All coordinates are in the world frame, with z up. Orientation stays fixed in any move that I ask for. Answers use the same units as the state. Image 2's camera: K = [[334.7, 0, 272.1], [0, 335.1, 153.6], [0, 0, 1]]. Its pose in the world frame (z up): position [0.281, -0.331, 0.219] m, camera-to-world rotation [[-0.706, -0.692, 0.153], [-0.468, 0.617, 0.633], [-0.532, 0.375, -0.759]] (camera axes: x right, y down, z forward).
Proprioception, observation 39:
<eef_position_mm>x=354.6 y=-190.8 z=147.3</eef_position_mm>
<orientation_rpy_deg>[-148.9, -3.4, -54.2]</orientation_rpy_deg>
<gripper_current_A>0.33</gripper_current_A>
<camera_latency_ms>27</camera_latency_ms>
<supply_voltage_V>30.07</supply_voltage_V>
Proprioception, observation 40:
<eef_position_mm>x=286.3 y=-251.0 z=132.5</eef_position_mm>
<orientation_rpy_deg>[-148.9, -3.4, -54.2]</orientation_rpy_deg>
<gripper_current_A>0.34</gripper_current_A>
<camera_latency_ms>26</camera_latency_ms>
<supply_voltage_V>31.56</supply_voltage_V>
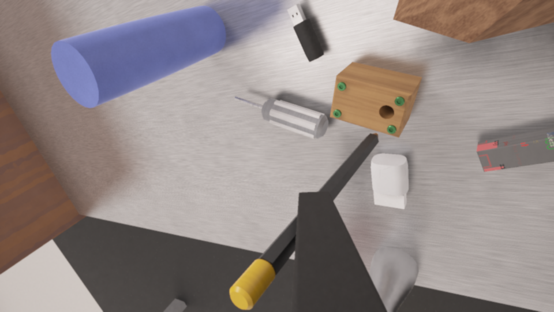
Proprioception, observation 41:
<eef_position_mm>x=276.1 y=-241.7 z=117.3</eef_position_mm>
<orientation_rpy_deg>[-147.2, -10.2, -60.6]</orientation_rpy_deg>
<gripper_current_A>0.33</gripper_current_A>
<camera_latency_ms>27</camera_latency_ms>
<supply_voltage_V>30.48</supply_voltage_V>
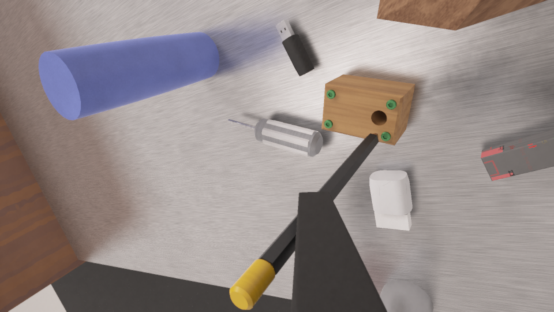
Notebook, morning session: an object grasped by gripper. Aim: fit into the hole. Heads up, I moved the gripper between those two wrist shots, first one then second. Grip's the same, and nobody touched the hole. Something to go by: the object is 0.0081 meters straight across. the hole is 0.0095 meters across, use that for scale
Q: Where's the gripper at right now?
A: x=276.1 y=-241.7 z=117.3

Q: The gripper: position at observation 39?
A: x=354.6 y=-190.8 z=147.3

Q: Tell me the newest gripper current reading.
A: 0.33 A
